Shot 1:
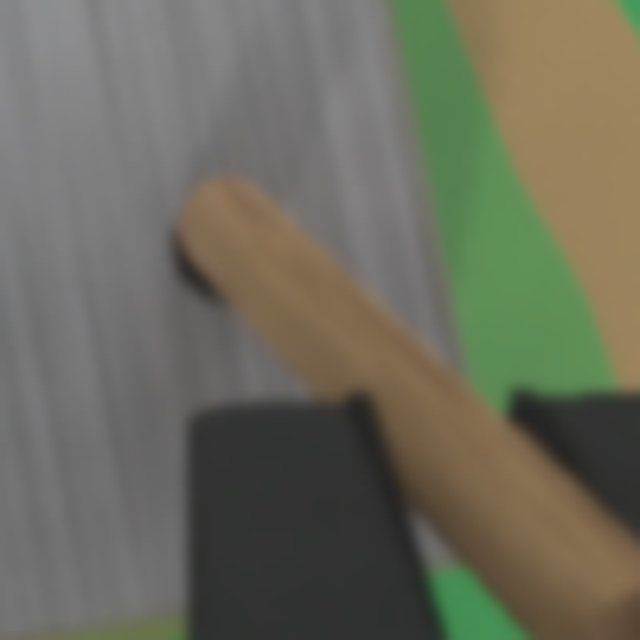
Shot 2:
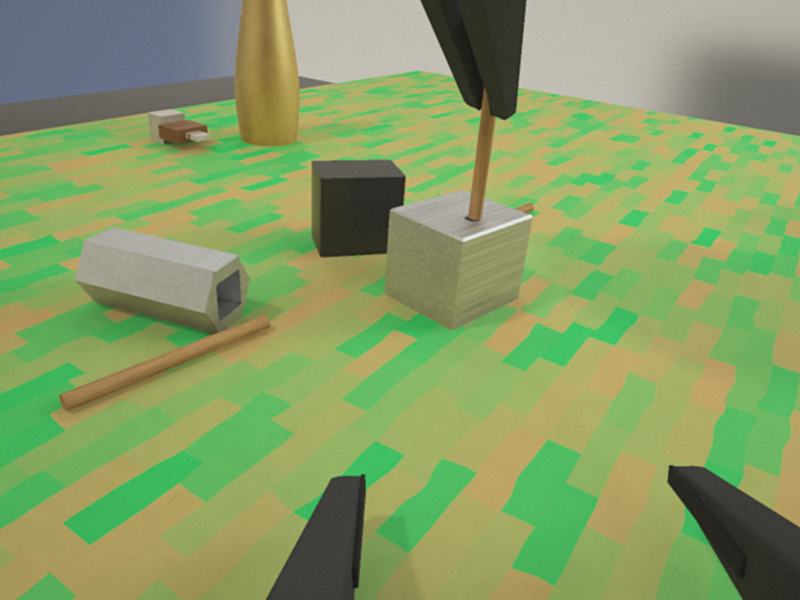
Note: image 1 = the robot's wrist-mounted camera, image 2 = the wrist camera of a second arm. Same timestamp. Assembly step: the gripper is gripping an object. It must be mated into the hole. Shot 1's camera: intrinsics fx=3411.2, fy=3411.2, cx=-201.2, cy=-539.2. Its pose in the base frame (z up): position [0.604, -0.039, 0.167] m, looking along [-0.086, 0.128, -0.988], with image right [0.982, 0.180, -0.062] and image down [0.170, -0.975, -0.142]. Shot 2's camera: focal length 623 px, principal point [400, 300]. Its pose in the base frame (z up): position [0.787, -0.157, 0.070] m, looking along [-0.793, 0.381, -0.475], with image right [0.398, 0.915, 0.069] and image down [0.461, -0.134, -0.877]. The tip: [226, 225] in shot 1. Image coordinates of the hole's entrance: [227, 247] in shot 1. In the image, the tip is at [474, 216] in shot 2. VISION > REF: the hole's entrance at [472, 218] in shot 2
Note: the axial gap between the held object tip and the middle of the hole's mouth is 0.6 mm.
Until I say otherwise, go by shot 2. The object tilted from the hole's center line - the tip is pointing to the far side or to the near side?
Far side
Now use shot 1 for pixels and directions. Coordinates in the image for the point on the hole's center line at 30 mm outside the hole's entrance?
[273, 311]
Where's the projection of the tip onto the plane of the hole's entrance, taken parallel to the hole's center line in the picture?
[225, 224]
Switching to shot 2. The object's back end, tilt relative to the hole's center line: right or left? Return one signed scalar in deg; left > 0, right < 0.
0
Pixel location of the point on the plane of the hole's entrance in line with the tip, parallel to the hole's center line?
[474, 217]
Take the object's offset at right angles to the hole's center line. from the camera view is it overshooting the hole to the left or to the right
to the right
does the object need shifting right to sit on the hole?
no
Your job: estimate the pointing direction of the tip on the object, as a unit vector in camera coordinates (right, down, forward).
[-0.04, 0.77, 0.64]
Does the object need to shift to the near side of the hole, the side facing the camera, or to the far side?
near
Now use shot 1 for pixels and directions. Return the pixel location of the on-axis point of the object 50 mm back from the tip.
[529, 536]
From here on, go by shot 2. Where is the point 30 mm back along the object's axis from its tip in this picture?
[486, 132]
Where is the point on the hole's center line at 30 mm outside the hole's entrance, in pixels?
[484, 128]
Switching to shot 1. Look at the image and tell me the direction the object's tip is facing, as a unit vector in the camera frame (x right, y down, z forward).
[-0.08, 0.01, 1.00]
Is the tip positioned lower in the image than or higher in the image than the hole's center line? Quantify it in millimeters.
Higher, 1 mm
